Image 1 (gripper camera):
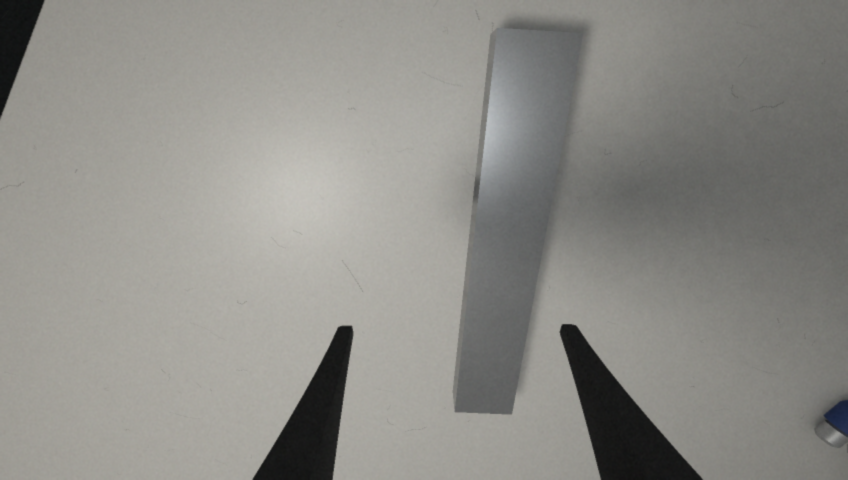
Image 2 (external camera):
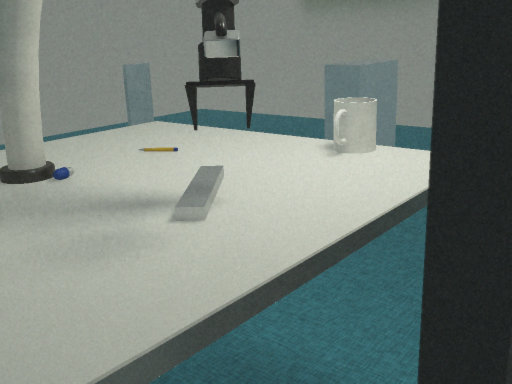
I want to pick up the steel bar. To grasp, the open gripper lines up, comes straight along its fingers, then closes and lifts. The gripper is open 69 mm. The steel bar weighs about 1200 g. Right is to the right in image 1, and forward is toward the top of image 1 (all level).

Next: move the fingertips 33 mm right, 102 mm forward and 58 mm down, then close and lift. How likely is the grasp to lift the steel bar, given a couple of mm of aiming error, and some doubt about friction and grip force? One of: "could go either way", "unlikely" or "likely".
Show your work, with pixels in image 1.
Open fingertips: [449, 12] and [632, 10]
Their height above the table: 41 mm
Way in: clear.
Between the pads: nothing. They close 85 mm to the side of it.
Answer: unlikely

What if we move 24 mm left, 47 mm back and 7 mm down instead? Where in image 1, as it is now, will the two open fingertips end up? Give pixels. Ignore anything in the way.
[304, 418] and [478, 418]

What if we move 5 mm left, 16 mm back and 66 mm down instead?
[368, 280] and [502, 279]
